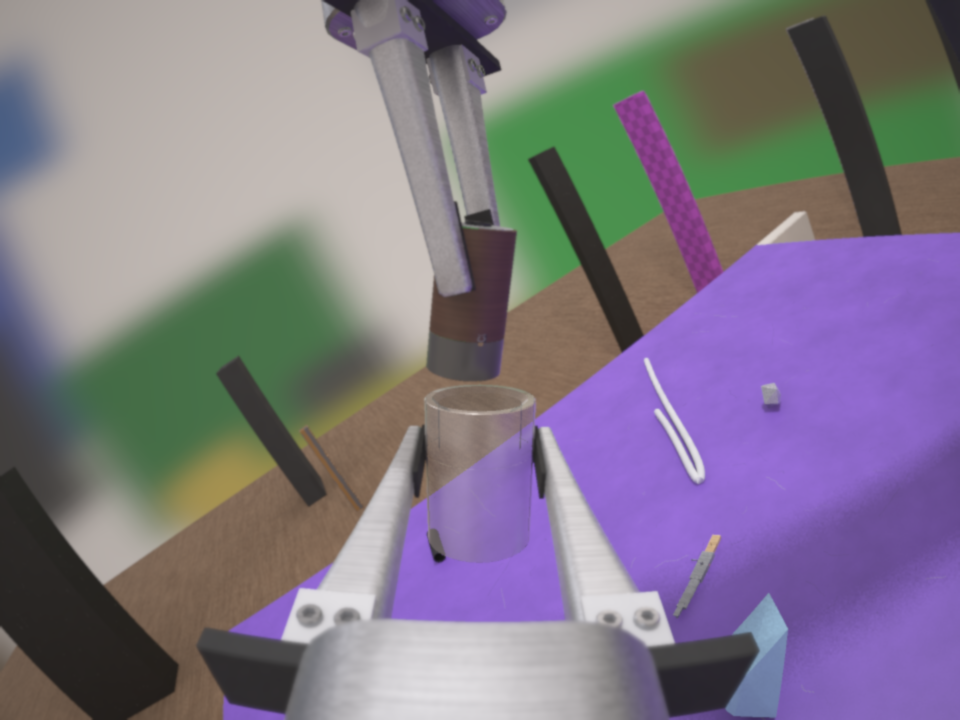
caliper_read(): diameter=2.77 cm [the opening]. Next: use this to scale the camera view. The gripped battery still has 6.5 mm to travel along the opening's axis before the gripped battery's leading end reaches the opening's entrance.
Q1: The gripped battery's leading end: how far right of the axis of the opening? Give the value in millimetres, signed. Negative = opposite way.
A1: -6
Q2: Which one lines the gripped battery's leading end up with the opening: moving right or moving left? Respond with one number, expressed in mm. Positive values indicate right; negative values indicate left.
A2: 6
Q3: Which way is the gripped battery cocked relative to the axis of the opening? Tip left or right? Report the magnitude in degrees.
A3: left, 5.6°
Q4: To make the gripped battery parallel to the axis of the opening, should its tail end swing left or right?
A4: left
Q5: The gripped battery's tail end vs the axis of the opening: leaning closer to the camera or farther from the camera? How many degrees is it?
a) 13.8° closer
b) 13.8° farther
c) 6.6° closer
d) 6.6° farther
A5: c
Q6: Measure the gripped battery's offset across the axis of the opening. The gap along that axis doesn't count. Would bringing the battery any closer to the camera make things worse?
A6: No
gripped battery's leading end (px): (462, 369)
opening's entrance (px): (480, 397)
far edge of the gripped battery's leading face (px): (463, 358)
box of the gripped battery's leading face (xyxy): [425, 357, 499, 382]
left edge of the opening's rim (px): (437, 397)
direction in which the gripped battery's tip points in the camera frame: [-0.11, 0.95, 0.30]
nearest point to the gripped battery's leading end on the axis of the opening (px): (480, 378)
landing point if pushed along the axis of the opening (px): (462, 387)
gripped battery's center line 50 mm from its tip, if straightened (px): (463, 224)
